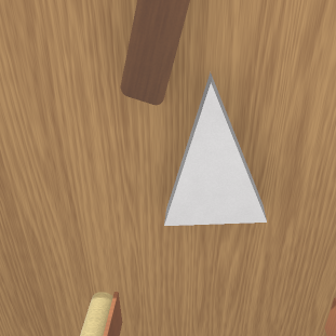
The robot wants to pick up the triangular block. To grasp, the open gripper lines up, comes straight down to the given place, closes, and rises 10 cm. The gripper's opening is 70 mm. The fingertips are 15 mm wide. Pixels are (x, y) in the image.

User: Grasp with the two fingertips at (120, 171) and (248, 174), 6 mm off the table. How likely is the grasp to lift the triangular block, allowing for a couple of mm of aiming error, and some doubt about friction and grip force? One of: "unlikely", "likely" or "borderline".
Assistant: unlikely
